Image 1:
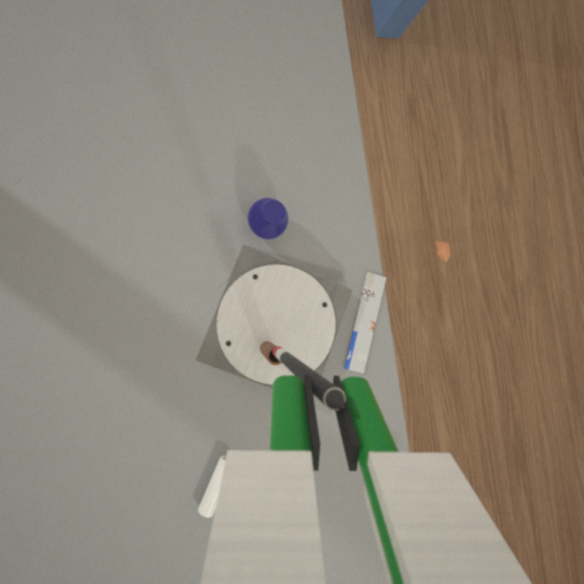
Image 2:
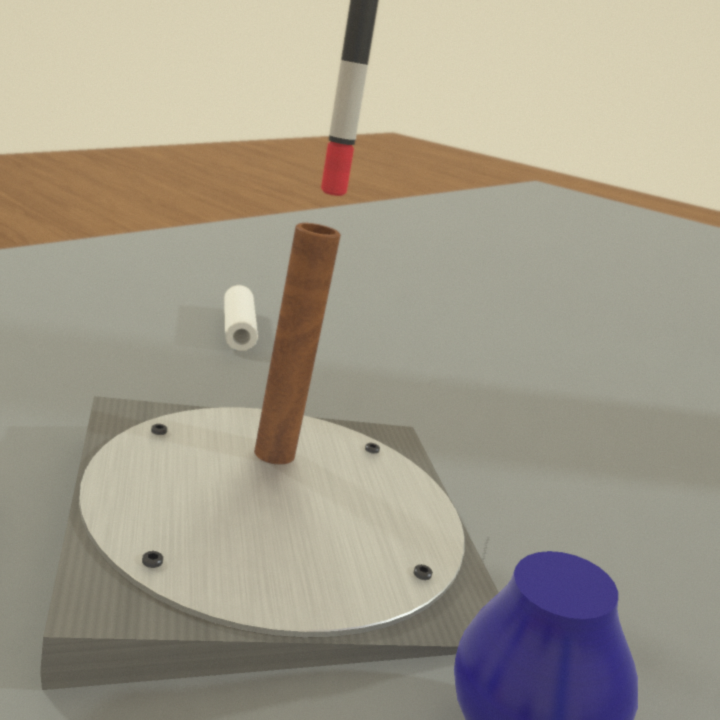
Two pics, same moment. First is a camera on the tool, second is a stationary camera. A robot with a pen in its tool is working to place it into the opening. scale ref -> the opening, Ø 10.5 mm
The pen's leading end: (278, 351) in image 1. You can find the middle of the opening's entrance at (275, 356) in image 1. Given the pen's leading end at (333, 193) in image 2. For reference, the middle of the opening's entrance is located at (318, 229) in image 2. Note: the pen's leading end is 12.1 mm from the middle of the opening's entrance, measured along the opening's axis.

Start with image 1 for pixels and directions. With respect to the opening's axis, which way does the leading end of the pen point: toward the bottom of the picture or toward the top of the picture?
up

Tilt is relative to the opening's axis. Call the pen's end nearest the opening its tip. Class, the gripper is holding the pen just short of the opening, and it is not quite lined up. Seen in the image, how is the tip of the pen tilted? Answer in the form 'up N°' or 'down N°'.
up 1.9°

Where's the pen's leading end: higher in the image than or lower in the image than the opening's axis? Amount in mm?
4.5 mm higher

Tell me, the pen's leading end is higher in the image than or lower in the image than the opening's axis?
higher

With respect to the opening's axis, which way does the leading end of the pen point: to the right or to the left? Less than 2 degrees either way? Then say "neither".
neither
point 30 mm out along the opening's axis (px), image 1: (280, 360)
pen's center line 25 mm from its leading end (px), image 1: (283, 355)
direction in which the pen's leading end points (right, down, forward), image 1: [-0.17, 0.05, 0.98]
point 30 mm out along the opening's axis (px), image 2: (338, 128)
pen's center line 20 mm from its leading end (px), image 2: (344, 123)
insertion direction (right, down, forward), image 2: [-0.21, 0.90, 0.37]
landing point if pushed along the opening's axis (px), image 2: (325, 233)
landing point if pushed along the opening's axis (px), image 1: (276, 350)

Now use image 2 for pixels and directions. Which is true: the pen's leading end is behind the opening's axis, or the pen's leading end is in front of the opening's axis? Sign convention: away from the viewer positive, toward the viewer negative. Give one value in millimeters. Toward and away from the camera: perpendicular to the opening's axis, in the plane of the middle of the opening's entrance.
-3.9

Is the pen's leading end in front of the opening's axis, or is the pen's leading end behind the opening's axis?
in front

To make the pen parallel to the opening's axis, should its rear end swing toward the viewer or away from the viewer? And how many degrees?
1.0 degrees toward

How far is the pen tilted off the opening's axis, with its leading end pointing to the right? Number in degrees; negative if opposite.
2.1
